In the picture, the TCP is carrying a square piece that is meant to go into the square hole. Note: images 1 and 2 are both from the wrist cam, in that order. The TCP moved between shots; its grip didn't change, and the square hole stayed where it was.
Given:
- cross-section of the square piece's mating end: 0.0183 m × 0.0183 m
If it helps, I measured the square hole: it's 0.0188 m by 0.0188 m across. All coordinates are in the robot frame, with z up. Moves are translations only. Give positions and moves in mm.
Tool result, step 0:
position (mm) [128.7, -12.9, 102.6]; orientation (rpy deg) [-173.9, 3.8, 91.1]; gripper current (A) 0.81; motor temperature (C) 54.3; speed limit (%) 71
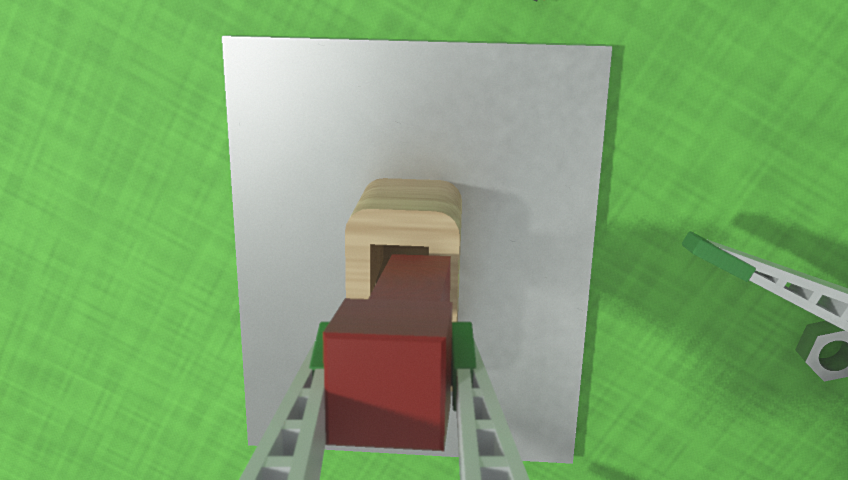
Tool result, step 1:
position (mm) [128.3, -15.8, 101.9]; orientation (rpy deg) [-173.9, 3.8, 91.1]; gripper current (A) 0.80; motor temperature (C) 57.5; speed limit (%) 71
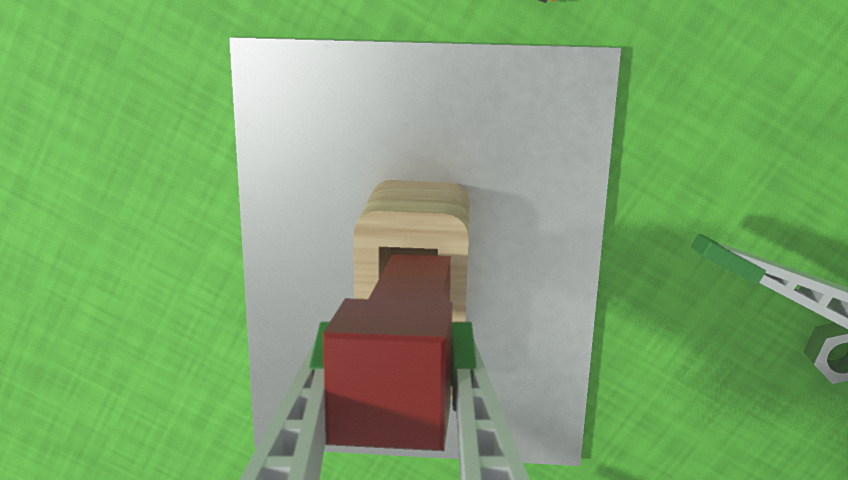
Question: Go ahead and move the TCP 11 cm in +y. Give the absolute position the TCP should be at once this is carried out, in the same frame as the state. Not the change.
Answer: [128.3, 94.2, 101.9]

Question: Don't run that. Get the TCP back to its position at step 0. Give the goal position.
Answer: [128.7, -12.9, 102.6]

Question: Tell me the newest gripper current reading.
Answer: 0.80 A
